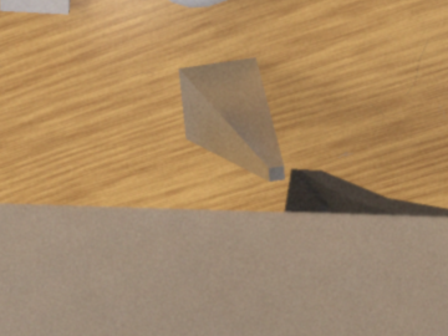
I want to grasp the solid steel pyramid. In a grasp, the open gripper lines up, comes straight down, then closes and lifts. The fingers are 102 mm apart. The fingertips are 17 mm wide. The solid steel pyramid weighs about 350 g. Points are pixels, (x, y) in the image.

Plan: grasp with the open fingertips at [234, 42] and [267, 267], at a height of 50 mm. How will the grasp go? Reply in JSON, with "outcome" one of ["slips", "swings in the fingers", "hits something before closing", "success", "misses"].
{"outcome": "success"}
